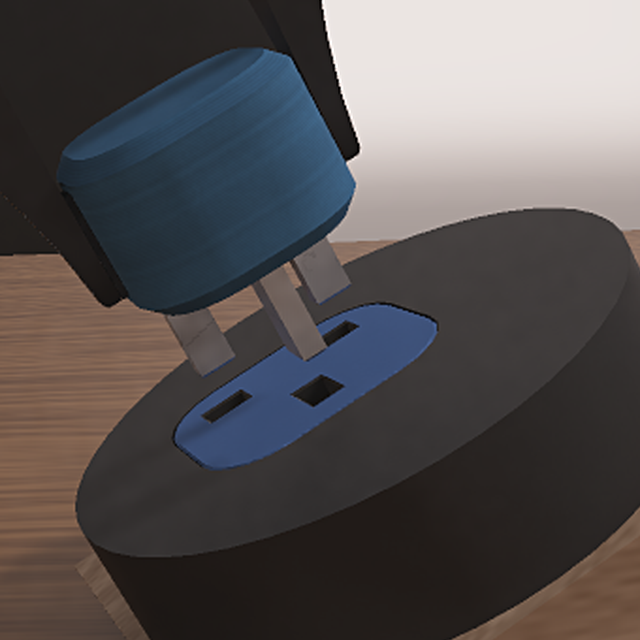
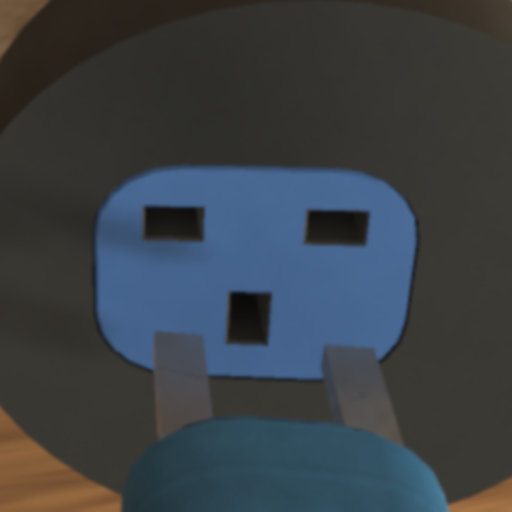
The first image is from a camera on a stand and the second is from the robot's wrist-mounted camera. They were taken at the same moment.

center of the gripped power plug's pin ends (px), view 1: x=293, y=341
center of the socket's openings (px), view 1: x=300, y=381
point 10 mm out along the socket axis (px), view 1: x=271, y=330
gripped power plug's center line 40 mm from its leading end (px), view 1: x=168, y=116
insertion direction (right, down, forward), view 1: [0.49, 0.83, 0.27]
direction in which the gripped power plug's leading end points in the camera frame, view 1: [0.49, 0.83, 0.27]
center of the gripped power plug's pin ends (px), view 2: x=253, y=399
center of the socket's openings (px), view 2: x=250, y=278
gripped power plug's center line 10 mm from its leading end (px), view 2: x=264, y=467
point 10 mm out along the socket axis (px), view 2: x=261, y=336
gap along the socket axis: 10.3 mm
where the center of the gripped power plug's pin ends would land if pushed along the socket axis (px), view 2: x=243, y=337
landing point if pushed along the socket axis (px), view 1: x=323, y=396

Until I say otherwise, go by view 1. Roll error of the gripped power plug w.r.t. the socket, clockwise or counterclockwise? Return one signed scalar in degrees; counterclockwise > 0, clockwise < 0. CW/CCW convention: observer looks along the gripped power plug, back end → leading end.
-3

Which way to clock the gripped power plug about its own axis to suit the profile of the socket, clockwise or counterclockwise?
counterclockwise

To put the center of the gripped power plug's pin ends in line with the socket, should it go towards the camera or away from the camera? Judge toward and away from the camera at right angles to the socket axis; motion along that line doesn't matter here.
away

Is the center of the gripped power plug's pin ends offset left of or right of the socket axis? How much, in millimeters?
right, 2.1 mm
